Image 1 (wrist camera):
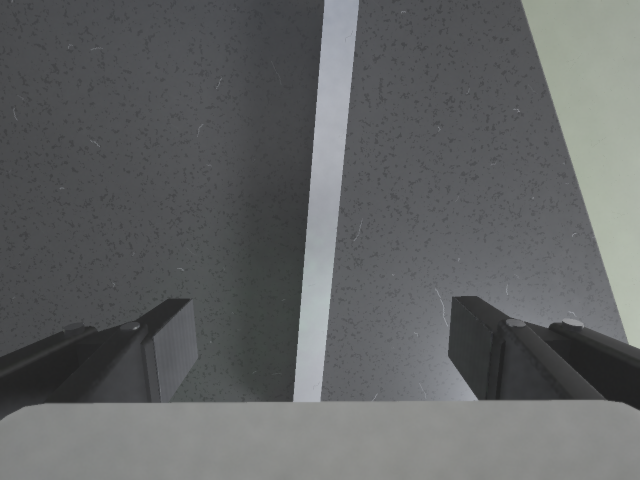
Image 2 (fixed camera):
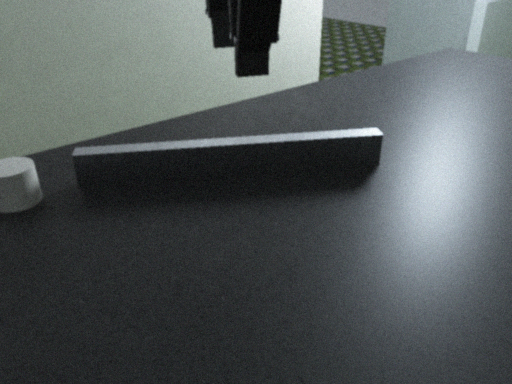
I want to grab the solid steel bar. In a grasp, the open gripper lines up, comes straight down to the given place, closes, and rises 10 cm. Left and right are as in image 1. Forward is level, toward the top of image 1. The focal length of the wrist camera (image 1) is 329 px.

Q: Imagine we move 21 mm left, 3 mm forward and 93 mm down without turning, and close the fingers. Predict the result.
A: It's held firmly, and lifts cleanly.
